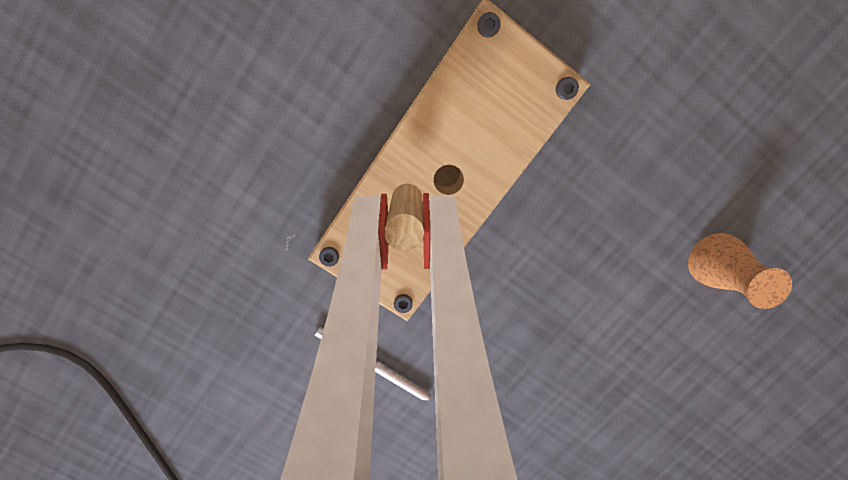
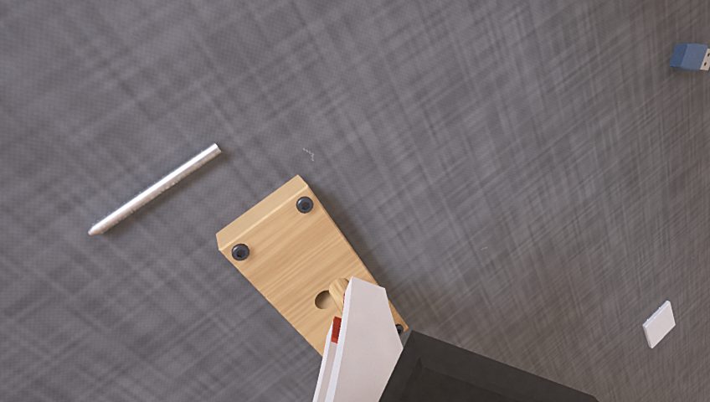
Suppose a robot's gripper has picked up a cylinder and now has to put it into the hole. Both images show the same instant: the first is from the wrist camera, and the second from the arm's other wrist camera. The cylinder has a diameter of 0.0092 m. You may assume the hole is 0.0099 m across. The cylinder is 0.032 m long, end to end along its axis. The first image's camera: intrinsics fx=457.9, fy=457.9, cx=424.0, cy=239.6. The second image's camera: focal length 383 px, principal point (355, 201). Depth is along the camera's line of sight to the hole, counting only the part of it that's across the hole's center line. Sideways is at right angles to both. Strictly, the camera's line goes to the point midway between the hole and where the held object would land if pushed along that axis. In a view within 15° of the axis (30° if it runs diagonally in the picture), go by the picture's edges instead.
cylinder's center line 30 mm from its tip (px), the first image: (404, 230)
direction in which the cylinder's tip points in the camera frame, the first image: [-0.01, -0.34, 0.94]
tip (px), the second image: (339, 287)
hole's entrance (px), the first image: (448, 179)
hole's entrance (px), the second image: (325, 299)
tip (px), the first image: (407, 198)
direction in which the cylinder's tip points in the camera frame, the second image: [-0.36, -0.32, 0.87]
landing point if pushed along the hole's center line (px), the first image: (407, 190)
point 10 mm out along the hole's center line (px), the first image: (451, 185)
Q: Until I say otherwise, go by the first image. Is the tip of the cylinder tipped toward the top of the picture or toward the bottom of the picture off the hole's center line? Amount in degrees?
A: up, 2 degrees
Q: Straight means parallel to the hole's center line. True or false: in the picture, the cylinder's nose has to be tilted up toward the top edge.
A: False
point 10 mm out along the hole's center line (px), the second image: (332, 312)
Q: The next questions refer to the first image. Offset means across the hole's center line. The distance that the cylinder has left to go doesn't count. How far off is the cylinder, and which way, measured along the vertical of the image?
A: 3.3 mm toward the bottom
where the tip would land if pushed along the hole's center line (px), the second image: (329, 272)
